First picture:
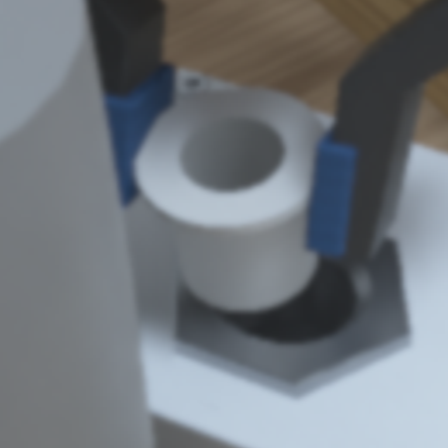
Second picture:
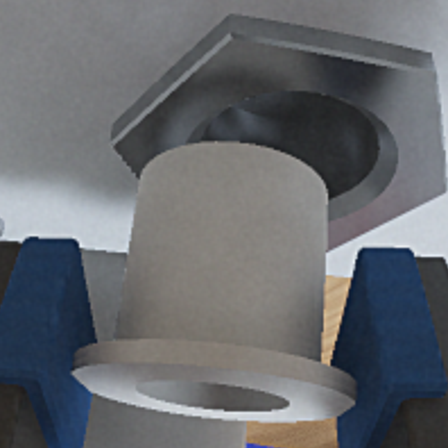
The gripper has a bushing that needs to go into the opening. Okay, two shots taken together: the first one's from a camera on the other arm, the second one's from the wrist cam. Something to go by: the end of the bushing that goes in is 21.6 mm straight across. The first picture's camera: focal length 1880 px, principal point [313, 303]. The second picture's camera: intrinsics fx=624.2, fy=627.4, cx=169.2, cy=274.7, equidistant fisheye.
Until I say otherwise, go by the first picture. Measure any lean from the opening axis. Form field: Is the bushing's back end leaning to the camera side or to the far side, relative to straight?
The back end leans 5.5° to the camera side.
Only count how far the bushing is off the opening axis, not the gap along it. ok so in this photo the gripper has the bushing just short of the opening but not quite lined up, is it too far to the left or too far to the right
too far to the left
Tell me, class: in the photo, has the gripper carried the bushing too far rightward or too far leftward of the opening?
It has carried it too far leftward.
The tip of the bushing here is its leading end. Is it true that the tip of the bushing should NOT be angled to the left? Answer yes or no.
no
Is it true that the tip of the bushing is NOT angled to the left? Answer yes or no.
yes
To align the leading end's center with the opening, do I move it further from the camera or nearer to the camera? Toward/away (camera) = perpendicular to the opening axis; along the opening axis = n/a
nearer
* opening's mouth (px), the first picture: [289, 286]
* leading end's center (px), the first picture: [249, 258]
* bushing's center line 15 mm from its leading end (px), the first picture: [238, 193]
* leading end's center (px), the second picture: [233, 193]
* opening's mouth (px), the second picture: [290, 168]
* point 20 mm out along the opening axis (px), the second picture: [296, 324]
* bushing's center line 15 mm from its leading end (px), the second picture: [220, 319]
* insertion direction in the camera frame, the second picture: [0.06, -0.88, 0.47]
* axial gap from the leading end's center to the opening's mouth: 4 mm
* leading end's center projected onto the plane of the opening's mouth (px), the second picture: [233, 165]
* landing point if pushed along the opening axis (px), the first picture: [249, 277]
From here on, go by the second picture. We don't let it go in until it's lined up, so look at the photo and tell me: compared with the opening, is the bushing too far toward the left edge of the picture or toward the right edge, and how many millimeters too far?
Toward the left edge, 7 mm
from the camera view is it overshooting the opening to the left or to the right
to the left
